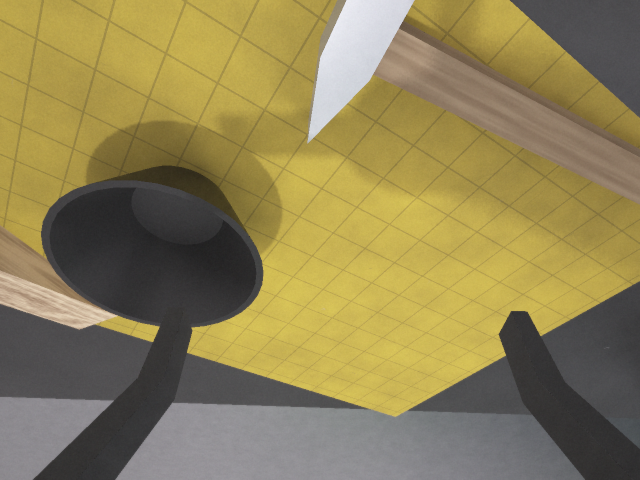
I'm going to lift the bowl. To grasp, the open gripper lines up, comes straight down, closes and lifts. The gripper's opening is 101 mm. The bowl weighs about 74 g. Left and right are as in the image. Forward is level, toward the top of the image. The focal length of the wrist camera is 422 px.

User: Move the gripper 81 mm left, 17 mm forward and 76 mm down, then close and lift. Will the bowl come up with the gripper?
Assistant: No
